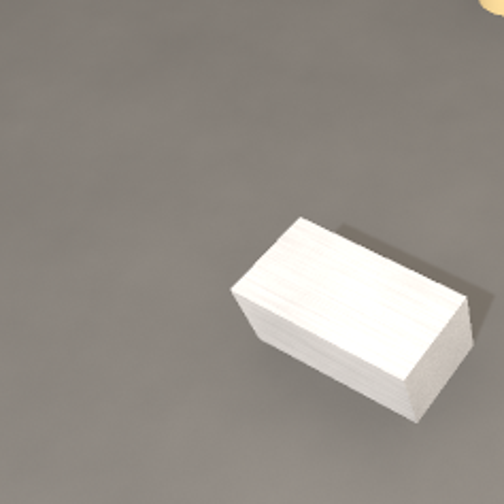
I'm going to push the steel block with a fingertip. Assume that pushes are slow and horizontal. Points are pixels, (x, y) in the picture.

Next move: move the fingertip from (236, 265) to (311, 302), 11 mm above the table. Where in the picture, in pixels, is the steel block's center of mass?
(357, 318)

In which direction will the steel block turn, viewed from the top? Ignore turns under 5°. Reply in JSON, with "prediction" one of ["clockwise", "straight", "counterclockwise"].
{"prediction": "straight"}
